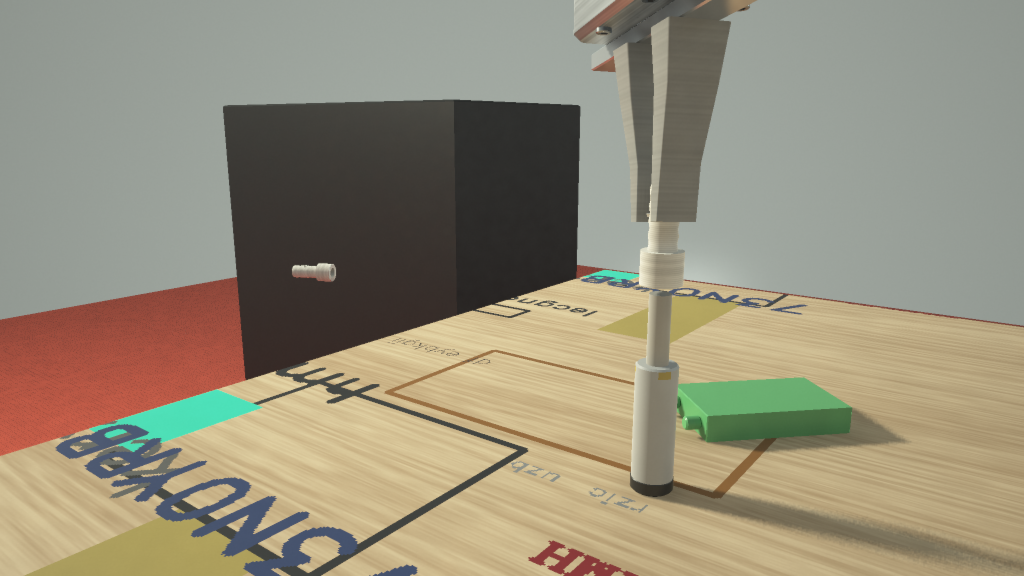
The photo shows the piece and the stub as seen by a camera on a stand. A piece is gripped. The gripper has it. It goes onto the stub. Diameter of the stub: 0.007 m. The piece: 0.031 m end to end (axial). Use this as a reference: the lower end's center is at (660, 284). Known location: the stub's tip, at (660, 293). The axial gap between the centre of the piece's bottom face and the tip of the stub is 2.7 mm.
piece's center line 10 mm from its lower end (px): (662, 252)
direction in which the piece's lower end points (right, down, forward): [0.00, 0.98, 0.22]
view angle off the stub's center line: 77 degrees
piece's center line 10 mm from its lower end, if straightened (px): (662, 252)
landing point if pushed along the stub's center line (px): (660, 293)
